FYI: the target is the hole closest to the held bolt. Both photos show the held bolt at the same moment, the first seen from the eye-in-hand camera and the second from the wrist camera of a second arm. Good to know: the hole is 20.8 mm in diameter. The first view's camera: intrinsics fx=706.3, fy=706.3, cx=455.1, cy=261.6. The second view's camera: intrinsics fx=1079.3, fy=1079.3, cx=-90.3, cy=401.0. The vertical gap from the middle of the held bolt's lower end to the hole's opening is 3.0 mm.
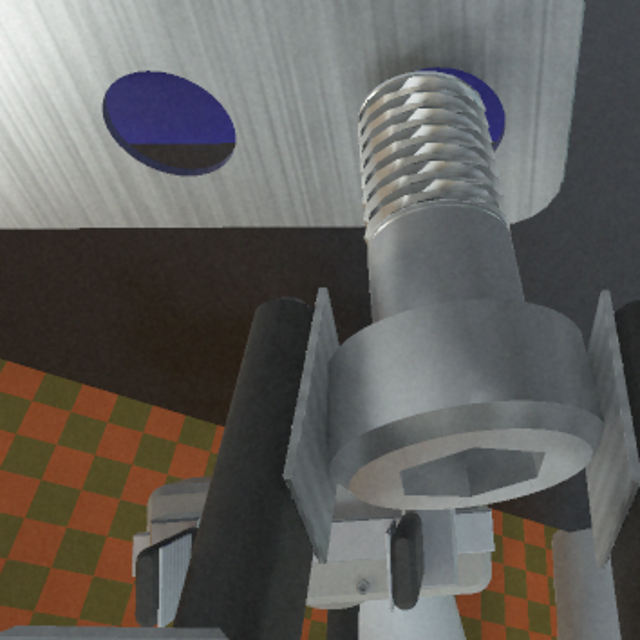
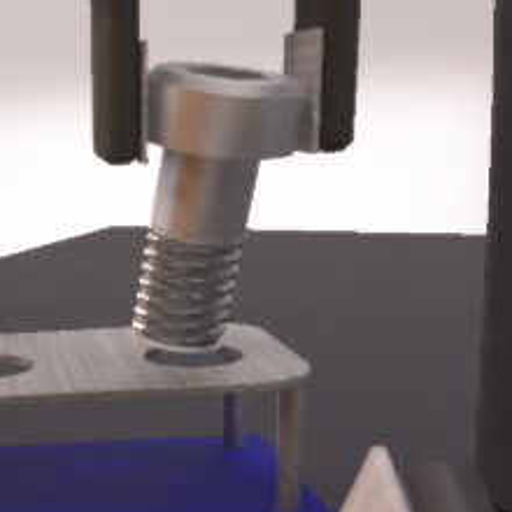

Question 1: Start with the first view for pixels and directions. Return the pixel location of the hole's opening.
(440, 124)
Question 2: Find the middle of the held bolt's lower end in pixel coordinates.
(420, 117)
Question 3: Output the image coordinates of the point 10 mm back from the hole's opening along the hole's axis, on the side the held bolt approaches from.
(438, 164)
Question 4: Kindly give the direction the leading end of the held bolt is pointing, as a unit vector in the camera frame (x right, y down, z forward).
[-0.13, -0.83, 0.55]
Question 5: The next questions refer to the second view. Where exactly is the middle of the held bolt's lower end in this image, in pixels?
(175, 338)
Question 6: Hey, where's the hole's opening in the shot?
(192, 355)
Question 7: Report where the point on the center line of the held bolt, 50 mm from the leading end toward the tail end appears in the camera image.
(221, 101)
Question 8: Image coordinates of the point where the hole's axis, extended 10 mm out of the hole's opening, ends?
(193, 308)
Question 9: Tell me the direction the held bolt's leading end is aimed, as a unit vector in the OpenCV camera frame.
[-0.07, 0.90, 0.42]
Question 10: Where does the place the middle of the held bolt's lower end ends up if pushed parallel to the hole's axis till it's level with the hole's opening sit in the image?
(175, 352)
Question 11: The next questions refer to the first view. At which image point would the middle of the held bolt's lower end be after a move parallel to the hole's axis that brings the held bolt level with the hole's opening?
(421, 106)
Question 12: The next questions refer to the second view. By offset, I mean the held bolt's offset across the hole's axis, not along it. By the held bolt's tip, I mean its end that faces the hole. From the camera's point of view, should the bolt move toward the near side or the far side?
Toward the near side.
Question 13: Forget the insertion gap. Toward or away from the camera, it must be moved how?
Toward the camera
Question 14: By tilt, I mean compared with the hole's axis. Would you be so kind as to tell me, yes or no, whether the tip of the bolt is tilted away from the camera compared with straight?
Yes
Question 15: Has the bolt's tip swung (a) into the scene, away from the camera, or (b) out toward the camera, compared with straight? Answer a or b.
a
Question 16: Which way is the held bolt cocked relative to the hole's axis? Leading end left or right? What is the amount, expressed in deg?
Left, 10 degrees
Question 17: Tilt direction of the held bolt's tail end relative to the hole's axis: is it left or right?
Right
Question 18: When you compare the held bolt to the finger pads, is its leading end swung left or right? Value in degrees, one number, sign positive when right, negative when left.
-8
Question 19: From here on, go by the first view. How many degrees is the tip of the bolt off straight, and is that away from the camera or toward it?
8°, toward the camera
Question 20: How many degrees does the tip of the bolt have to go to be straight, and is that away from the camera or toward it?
8°, away from the camera
